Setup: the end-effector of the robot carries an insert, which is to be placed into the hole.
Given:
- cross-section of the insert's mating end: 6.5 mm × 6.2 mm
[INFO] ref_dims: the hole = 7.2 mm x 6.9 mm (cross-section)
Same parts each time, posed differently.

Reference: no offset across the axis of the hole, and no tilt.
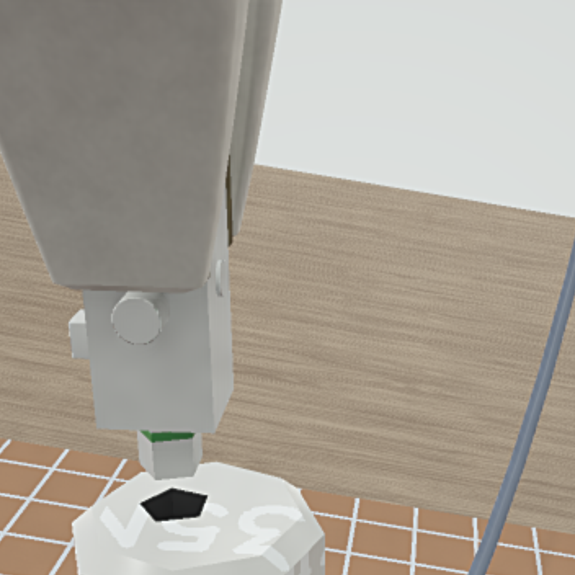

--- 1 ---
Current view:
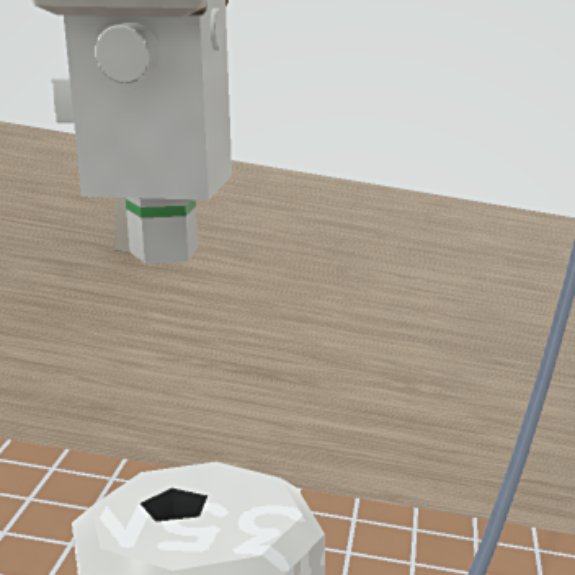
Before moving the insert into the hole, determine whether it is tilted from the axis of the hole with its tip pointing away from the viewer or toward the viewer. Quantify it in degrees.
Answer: 0°
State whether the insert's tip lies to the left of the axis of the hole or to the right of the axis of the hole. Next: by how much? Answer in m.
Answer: 0.0007 m right
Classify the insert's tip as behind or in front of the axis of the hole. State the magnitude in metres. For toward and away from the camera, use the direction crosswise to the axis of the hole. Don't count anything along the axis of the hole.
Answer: 0.0017 m behind
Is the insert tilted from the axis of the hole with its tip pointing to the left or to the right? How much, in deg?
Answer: 0°
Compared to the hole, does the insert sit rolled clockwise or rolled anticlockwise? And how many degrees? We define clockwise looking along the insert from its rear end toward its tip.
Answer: 1° clockwise
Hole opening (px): x=175, y=504
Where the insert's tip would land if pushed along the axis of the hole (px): x=181, y=496

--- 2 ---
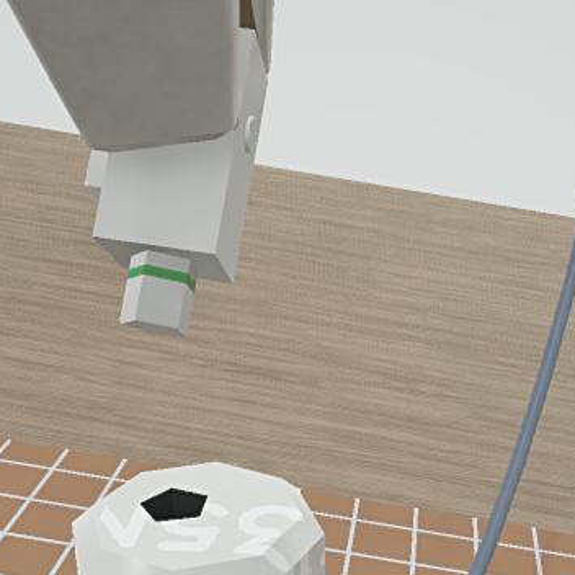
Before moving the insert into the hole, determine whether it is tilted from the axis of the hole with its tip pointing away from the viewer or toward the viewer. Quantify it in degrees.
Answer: 30° toward
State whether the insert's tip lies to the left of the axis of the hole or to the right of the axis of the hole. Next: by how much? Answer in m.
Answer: 0.0008 m left
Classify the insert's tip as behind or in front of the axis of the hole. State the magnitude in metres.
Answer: 0.0013 m in front
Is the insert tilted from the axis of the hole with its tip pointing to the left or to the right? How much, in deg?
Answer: 14° left
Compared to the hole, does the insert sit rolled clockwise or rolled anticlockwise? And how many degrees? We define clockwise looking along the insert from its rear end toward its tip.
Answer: 1° clockwise
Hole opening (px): x=175, y=504
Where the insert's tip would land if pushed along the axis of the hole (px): x=167, y=511

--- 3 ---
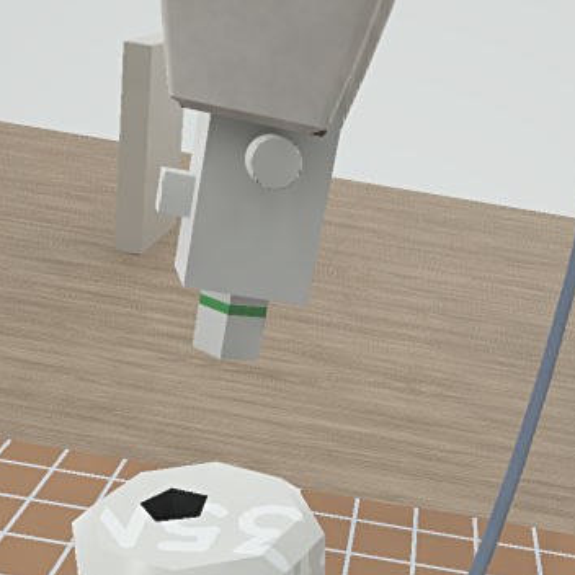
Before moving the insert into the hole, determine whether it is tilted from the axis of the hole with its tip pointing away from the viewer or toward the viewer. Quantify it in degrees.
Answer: 7° toward
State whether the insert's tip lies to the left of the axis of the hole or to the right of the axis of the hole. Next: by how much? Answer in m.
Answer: 0.0060 m right
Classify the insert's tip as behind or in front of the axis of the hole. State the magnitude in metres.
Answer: 0.0015 m in front
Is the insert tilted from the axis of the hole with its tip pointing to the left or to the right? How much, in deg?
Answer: 12° left
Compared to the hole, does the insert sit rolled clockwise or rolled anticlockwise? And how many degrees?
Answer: 16° anticlockwise
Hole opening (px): x=175, y=504
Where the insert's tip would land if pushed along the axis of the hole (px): x=233, y=508

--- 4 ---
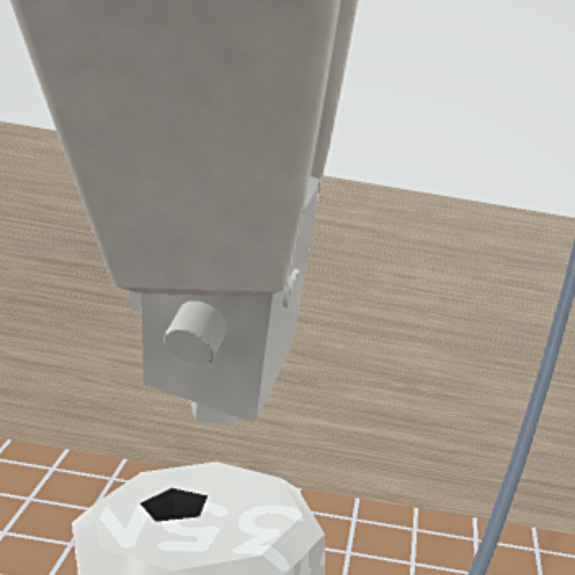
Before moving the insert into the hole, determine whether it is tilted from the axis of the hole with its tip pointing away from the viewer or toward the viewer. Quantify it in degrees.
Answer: 30° away
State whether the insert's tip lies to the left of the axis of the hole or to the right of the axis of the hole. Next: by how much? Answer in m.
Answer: 0.0050 m right
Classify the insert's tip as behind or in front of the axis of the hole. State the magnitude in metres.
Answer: 0.0023 m behind
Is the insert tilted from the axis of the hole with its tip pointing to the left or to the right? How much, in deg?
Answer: 3° left
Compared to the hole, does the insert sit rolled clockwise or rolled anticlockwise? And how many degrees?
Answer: 11° clockwise
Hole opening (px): x=175, y=504
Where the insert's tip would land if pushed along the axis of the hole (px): x=221, y=490

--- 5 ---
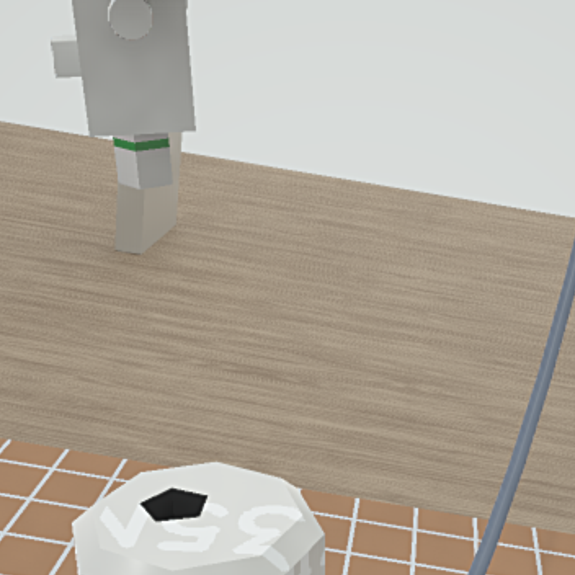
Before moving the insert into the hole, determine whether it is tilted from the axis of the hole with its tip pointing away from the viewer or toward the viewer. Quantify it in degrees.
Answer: 3° away
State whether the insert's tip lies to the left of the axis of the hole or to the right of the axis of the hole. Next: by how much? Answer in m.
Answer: 0.0004 m left
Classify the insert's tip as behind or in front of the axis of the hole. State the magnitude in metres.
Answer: 0.0263 m behind
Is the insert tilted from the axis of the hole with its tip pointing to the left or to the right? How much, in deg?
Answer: 2° right
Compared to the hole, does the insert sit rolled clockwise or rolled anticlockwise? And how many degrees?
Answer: 15° anticlockwise
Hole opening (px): x=175, y=504
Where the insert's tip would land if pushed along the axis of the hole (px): x=164, y=403
